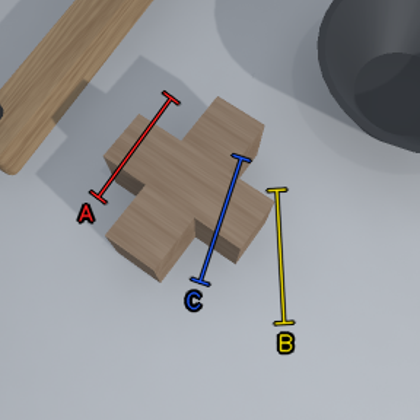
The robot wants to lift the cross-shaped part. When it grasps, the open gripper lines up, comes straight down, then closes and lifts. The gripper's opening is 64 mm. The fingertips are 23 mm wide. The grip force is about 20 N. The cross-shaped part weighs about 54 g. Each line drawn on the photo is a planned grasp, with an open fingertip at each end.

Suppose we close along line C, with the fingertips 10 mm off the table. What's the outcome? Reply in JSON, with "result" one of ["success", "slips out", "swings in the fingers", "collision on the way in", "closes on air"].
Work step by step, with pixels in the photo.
Open fingertips: [200, 281] and [241, 158]
Way in: a finger hits the cross-shaped part at [252, 141].
Answer: {"result": "collision on the way in"}
